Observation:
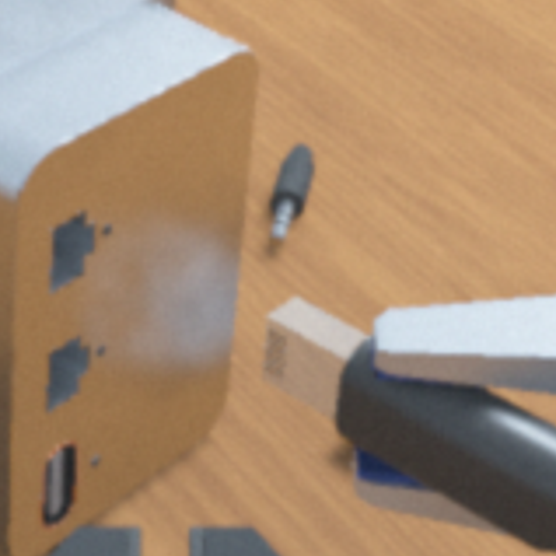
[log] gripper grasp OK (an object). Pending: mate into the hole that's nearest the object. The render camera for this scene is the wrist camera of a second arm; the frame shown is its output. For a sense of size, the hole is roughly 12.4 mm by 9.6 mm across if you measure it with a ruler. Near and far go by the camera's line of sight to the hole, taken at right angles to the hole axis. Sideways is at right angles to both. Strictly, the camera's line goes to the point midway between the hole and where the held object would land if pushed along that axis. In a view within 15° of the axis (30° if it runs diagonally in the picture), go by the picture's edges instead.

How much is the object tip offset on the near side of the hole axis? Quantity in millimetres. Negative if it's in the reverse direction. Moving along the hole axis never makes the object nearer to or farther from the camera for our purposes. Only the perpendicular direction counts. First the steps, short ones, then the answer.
Tip at (277,337), hole at (68,252)
Gap along the axis ≈ 38.5 mm
Pushed straight in, it lands at (89,227)
Its miss has a component of 5.8 px to the far side
Scale that way ≈ 3.5 px/mm
Offset = 5.8 / 3.5 = 1.7 mm
So: -1.7
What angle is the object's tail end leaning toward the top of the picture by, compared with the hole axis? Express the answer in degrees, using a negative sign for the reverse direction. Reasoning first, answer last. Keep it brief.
Tip at (277,337)
30 mm back along its center line: (445,431)
If it were straight, that would be at (444,434)
The difference has a component of 3.1 px toward the top of the picture
At about 7.2 px/mm, that's 3.1 / 7.2 = 0.4 mm
Its tail end leans asin(0.4 / 30) = 1° that way, so its tip points toward the bottom of the picture
So: 1
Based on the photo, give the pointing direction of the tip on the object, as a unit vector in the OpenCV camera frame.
[-0.75, -0.39, 0.54]
